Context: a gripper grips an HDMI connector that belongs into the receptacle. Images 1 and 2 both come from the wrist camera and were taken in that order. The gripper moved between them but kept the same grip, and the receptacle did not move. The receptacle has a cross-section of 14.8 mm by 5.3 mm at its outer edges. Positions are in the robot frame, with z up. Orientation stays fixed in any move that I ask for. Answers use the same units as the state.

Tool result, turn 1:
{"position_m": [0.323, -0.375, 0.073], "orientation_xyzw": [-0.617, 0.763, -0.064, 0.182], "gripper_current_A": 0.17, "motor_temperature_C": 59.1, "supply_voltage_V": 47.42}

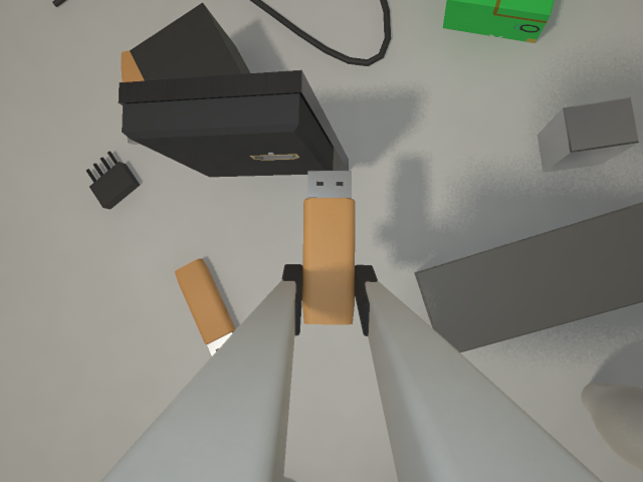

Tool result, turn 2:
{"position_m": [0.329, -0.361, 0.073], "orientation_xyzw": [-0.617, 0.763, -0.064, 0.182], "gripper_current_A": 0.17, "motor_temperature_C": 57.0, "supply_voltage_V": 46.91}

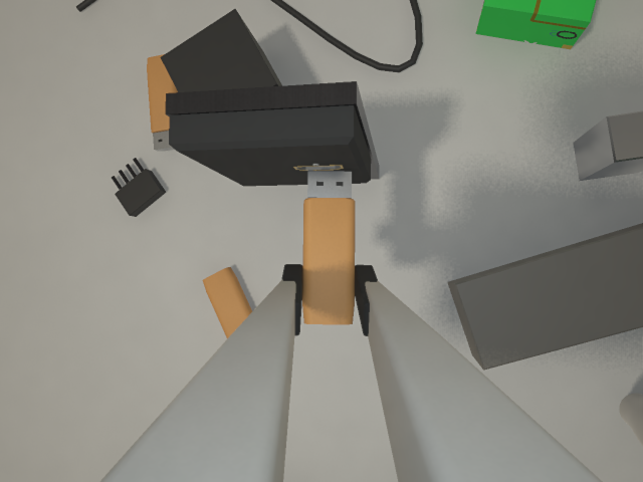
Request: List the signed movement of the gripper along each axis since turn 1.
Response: [0.006, 0.014, 0.000]

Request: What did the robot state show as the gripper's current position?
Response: [0.329, -0.361, 0.073]
